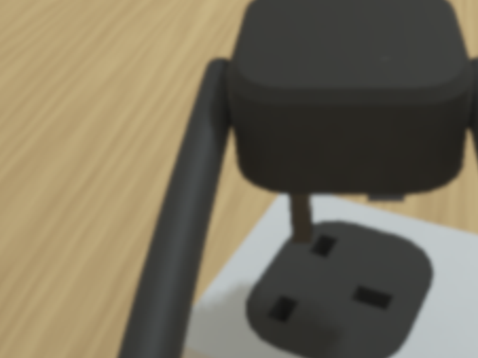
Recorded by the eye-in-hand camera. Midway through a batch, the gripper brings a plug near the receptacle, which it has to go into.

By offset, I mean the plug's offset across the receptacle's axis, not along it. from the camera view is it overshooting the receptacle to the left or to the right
to the right
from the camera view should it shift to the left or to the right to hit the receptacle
to the left
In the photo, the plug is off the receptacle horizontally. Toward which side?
The right side
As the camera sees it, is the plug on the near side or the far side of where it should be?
the far side
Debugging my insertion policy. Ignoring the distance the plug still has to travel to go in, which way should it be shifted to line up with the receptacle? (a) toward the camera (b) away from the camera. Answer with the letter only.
a
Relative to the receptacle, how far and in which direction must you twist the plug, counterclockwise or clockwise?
Twist it 23° clockwise.
